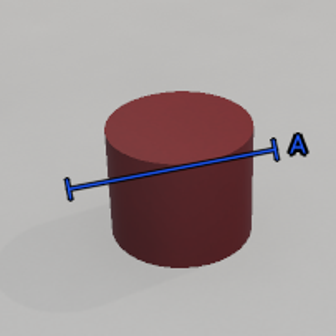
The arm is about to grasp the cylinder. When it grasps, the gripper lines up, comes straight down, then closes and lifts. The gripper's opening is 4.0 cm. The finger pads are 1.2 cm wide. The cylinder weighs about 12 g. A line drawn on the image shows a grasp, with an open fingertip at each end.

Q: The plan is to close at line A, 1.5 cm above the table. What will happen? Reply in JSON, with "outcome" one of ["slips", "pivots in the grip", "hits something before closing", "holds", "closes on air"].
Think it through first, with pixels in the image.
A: Open fingertips: (68, 189) and (275, 149)
Way in: clear.
The fingers overlap it by 0.7 cm from their tips.
Width at the pads: 2.6 cm
Once gripped, the pads press on it head-on.
Weight: about 12 g
Center of mass: (180, 176), 0.3 cm horizontally from the middle of where it's gripped
The pads can hold that.
Answer: {"outcome": "holds"}
